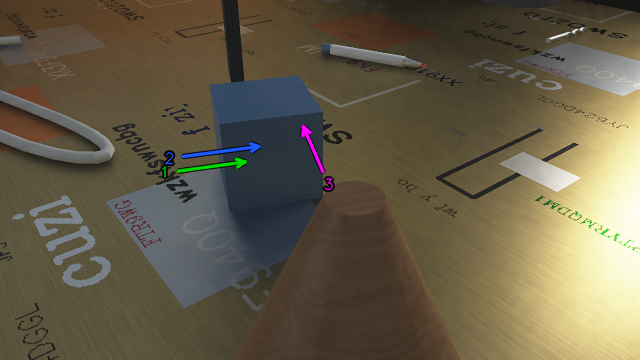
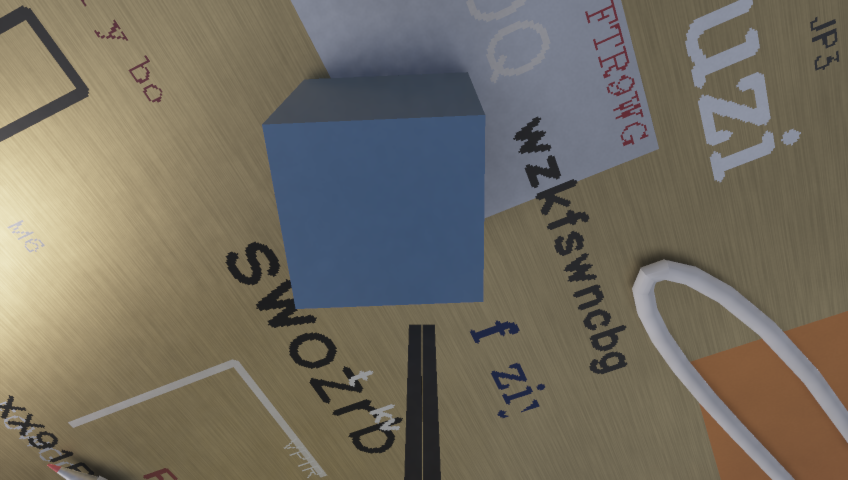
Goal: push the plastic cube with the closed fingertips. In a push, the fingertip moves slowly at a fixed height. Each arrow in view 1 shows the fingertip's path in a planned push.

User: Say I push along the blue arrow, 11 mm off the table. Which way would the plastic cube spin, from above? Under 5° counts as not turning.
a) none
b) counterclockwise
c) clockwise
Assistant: c
